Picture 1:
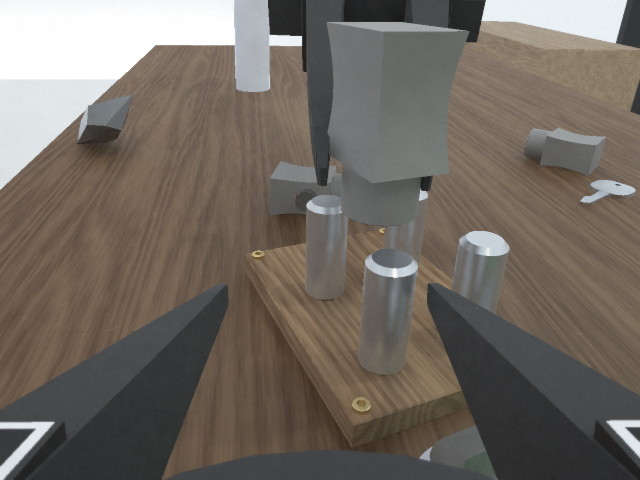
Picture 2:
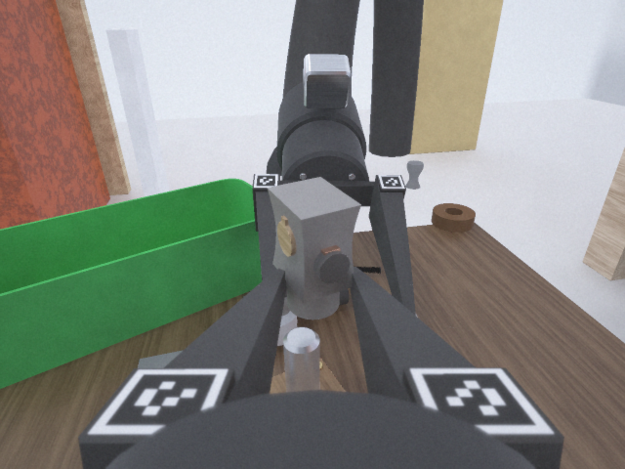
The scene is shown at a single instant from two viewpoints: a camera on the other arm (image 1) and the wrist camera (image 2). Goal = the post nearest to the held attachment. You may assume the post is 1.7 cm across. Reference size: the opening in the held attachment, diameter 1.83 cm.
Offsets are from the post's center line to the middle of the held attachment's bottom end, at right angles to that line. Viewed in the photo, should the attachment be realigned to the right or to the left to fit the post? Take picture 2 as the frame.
Left
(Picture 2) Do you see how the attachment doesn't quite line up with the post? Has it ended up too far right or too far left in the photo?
It's ended up too far right.
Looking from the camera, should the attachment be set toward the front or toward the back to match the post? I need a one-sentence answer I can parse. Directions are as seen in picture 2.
It should be set toward the front.
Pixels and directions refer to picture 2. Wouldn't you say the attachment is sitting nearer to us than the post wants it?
No
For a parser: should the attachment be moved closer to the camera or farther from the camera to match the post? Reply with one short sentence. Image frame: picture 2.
It should be moved closer to the camera.
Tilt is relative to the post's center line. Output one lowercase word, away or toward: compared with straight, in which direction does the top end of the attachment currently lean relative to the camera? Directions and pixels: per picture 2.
toward
